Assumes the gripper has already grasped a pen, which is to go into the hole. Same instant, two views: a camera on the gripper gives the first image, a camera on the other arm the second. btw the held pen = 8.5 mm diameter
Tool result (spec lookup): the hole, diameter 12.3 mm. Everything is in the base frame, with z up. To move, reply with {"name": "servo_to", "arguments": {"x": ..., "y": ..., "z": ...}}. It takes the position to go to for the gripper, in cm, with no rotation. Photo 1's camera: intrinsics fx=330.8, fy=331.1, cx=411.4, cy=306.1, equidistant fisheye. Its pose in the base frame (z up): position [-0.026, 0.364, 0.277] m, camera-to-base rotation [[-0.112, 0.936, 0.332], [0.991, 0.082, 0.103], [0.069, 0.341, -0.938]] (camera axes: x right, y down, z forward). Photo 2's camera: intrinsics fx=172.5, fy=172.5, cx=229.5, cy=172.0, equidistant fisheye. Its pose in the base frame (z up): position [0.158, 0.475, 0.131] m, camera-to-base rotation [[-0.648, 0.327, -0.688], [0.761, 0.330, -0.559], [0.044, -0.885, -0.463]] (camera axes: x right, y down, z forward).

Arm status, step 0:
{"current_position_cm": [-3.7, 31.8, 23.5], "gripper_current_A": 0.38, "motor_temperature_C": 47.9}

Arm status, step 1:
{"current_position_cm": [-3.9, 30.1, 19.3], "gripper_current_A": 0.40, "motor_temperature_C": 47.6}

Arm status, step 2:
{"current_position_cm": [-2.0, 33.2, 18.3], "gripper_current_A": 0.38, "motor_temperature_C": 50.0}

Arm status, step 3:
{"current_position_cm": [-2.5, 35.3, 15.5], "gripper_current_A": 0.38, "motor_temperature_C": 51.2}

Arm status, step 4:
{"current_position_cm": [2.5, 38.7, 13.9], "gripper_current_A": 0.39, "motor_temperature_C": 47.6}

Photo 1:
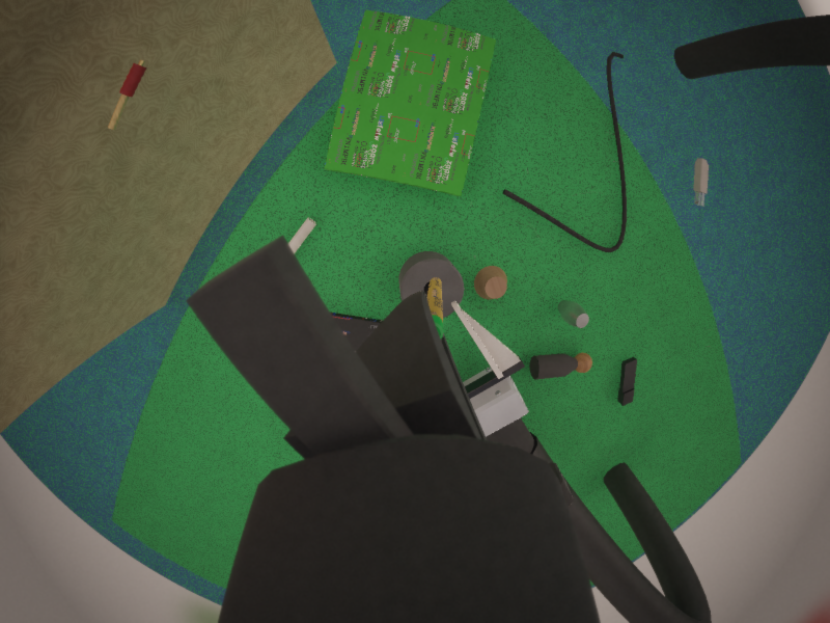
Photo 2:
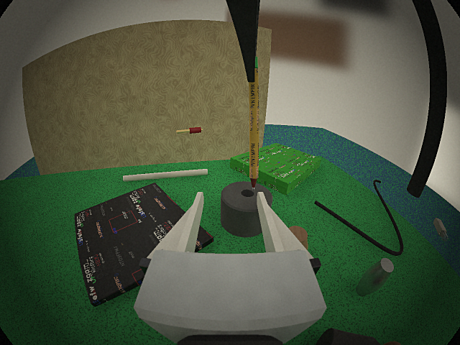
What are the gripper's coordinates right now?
[2.5, 38.7, 13.9]
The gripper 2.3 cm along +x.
{"name": "servo_to", "arguments": {"x": 4.8, "y": 38.7, "z": 13.9}}
